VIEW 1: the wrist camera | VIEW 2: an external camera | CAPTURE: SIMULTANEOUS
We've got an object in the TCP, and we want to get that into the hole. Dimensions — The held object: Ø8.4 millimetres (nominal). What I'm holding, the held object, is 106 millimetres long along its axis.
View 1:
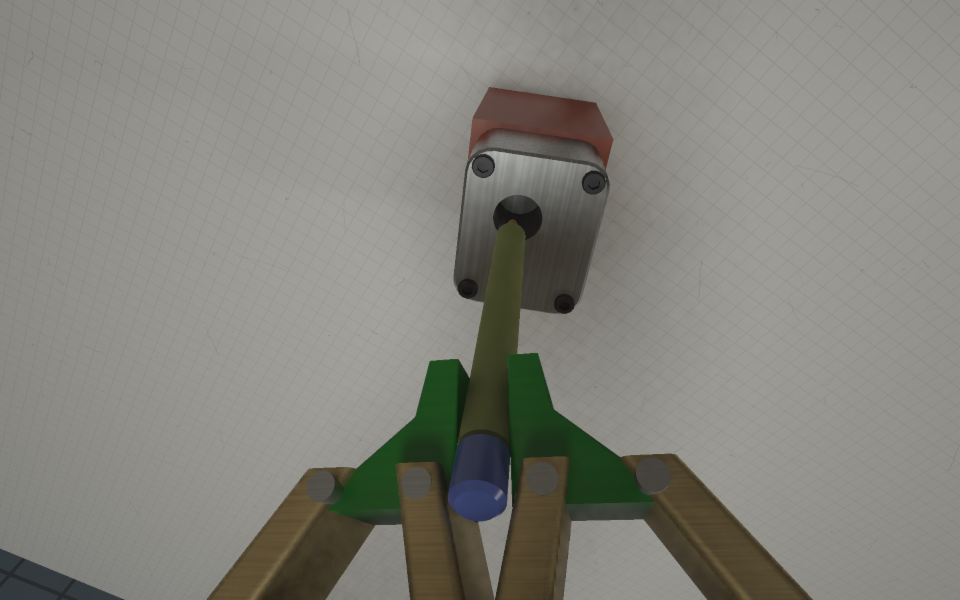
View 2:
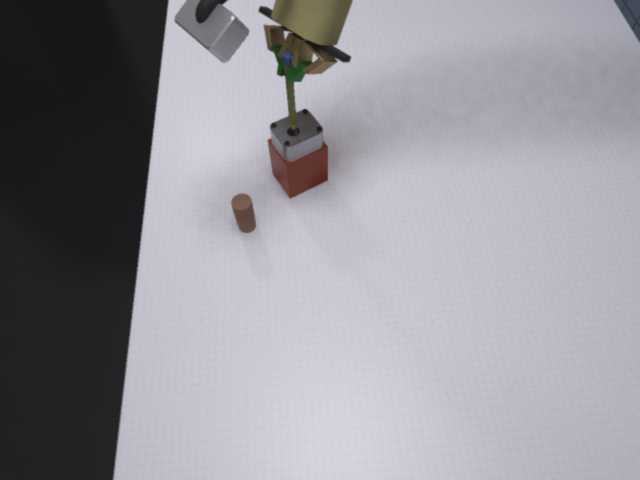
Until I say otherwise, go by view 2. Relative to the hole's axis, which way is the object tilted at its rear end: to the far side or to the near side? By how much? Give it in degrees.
0°
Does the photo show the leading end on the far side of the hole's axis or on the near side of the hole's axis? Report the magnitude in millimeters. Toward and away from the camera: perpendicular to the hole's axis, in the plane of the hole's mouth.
near side, 1.3 mm
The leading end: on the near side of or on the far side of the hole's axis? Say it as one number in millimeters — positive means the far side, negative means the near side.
-1.3
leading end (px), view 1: (513, 219)
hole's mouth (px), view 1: (517, 218)
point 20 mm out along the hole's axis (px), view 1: (514, 245)
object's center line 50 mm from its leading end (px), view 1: (502, 301)
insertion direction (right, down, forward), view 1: [0.10, -0.50, 0.86]
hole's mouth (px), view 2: (293, 131)
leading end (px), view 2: (293, 131)
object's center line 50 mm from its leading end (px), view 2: (291, 98)
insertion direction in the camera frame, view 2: [0.01, 0.51, 0.86]
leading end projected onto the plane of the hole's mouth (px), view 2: (293, 132)
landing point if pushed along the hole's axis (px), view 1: (513, 217)
